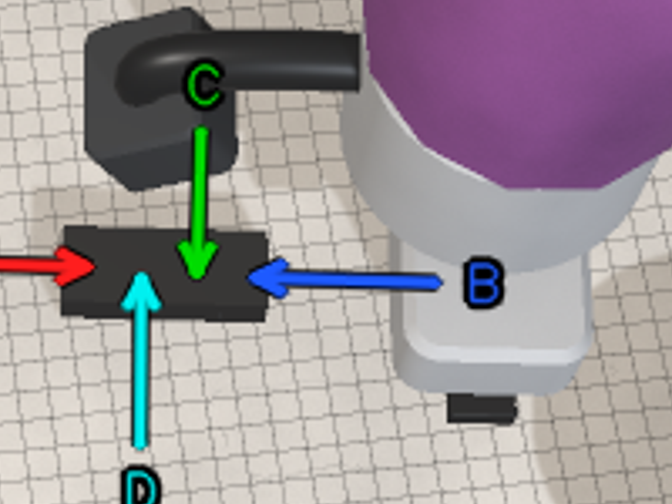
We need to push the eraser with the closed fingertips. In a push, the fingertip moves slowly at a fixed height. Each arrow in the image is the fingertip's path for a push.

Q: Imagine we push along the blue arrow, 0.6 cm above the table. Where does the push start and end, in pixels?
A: From [435, 282] to [254, 277]

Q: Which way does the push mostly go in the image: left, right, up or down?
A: left

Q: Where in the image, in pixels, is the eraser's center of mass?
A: [163, 274]

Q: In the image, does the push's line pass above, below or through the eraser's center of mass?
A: Through it

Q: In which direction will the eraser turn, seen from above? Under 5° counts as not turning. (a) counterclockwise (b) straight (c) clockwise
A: b
